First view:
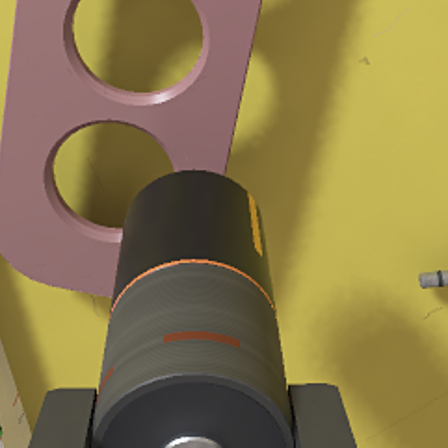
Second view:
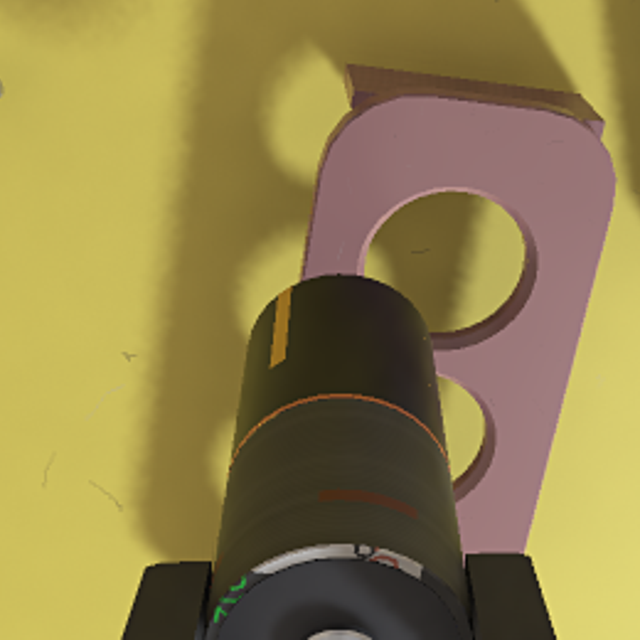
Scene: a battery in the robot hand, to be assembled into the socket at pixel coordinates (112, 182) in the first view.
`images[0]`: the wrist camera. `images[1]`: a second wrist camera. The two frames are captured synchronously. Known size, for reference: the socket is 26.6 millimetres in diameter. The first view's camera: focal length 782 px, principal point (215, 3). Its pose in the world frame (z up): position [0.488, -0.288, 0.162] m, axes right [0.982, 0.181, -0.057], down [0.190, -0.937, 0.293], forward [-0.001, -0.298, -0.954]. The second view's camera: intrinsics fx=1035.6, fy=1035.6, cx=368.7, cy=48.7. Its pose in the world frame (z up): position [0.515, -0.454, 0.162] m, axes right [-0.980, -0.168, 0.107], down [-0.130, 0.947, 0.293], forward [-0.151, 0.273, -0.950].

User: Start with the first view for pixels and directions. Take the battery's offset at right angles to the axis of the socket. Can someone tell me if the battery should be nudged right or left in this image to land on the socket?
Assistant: It should be nudged left.
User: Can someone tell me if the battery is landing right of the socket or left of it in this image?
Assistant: It's landing right of it.
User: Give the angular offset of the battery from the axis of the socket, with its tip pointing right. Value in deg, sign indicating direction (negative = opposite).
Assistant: -5
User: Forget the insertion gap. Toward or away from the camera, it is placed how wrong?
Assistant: Too much toward the camera
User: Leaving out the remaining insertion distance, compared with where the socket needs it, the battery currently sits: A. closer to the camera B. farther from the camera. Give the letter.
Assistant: A
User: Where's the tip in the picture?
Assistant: (193, 230)
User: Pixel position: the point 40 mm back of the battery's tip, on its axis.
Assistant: (193, 396)
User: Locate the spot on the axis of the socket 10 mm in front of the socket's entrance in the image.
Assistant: (102, 208)
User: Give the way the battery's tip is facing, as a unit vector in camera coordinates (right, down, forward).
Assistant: [-0.03, -0.29, 0.96]
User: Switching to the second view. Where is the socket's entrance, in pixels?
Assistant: (448, 271)
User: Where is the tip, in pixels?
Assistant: (340, 354)
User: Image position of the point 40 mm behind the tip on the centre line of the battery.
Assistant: (339, 576)
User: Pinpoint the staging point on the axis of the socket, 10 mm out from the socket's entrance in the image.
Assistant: (460, 304)
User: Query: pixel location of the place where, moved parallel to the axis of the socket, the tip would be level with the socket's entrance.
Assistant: (330, 286)
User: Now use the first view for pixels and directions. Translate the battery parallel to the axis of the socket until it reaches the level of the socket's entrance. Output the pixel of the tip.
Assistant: (201, 179)
